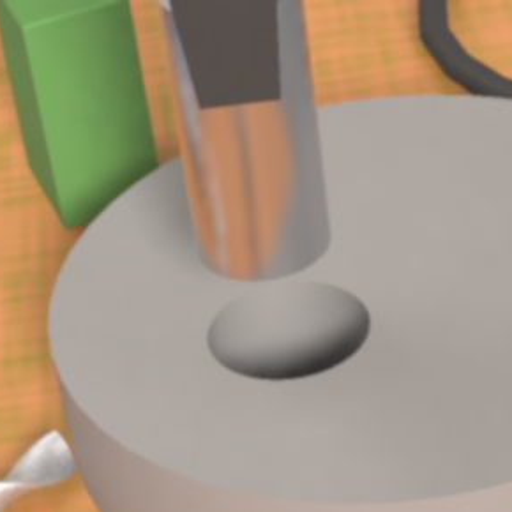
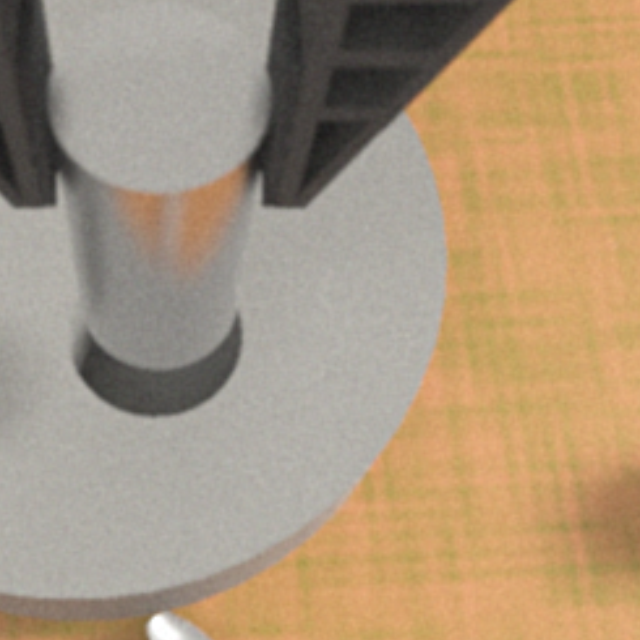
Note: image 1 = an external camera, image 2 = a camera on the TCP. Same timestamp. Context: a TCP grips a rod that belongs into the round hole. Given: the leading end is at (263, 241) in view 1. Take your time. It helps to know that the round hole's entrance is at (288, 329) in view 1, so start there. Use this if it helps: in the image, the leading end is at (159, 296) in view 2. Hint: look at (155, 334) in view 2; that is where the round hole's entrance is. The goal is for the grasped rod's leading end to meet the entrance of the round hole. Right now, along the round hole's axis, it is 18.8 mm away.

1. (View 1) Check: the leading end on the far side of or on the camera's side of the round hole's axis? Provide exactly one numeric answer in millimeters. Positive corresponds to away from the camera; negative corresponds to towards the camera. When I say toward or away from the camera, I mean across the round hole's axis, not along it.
-0.5
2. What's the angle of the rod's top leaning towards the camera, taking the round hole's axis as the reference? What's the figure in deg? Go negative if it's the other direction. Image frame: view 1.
0
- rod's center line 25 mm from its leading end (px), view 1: (245, 110)
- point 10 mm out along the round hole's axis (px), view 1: (281, 281)
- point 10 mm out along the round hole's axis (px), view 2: (155, 308)
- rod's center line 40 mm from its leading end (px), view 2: (159, 137)
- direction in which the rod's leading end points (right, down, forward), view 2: [0.00, 0.33, 0.94]
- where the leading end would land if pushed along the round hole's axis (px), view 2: (159, 345)
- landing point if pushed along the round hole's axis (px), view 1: (276, 332)
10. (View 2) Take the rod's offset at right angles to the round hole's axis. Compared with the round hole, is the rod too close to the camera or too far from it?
Too close
